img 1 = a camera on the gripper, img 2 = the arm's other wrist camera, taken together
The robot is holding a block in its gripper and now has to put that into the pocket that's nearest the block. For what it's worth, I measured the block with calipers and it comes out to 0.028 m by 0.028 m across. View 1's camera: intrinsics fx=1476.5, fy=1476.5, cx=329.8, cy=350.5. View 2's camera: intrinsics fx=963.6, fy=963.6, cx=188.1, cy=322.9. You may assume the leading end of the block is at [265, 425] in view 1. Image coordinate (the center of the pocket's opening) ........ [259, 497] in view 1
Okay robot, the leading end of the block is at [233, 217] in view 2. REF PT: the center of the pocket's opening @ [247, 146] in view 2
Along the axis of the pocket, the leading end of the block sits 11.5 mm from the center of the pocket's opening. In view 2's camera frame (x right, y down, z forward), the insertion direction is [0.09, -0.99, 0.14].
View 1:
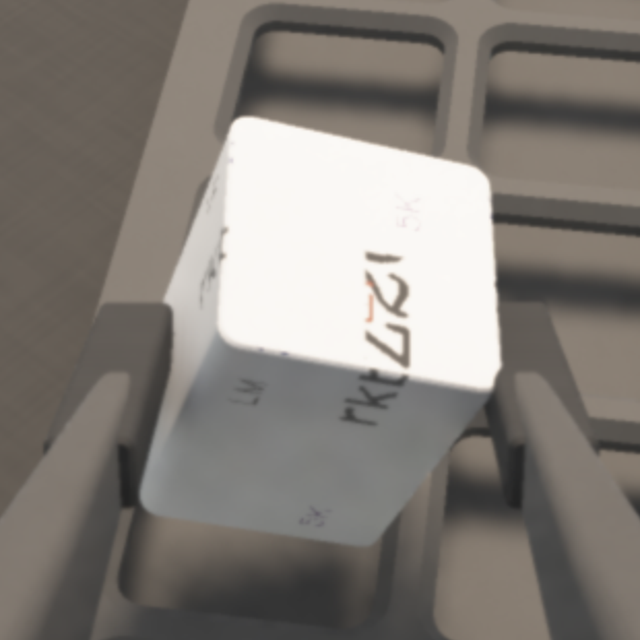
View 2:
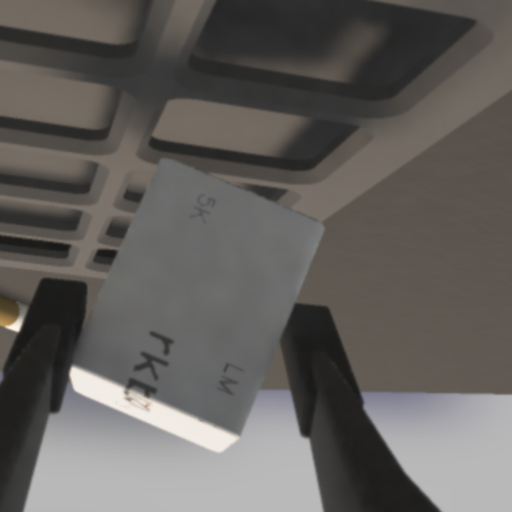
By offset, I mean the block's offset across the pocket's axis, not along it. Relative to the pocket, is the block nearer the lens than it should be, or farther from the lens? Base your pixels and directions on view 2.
Farther
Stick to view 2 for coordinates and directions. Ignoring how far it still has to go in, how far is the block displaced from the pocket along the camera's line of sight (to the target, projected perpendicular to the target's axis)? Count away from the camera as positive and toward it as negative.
+2.6 mm
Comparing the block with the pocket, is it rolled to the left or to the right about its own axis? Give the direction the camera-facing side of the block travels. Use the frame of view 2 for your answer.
Left
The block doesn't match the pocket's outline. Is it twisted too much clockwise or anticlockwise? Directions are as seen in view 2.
anticlockwise
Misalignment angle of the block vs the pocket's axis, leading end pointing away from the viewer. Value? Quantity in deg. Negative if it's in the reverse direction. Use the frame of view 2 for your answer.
6.4
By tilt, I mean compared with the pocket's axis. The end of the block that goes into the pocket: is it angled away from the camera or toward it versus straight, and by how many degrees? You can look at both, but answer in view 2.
Away from the camera, 6.4°
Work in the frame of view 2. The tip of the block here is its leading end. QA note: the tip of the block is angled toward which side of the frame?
Right
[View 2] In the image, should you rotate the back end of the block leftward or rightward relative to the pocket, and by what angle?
Rightward, 17.3°
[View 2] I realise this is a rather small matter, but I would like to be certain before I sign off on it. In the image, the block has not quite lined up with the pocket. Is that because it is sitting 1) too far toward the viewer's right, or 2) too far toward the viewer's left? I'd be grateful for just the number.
2
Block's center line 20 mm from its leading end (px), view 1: [315, 335]
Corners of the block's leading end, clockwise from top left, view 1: [157, 305], [377, 346], [378, 550], [138, 514]
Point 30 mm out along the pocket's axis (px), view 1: [248, 345]
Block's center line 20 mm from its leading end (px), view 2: [188, 323]
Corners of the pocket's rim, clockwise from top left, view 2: [172, 101], [368, 131], [307, 183], [144, 159]
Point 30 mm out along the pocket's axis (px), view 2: [232, 323]
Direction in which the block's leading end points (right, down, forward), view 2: [0.39, -0.89, 0.22]
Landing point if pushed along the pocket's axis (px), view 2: [239, 151]
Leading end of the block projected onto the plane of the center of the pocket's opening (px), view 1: [268, 478]
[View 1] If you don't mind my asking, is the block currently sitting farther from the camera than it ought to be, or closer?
farther
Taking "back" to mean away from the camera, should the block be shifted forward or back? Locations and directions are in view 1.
forward
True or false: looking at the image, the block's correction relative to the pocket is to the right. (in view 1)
False
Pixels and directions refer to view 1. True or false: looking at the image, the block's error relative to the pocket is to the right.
True
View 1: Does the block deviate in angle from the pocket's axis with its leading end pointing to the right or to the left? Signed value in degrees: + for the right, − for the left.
-17.3
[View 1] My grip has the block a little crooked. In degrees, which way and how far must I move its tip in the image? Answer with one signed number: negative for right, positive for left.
-17.3°
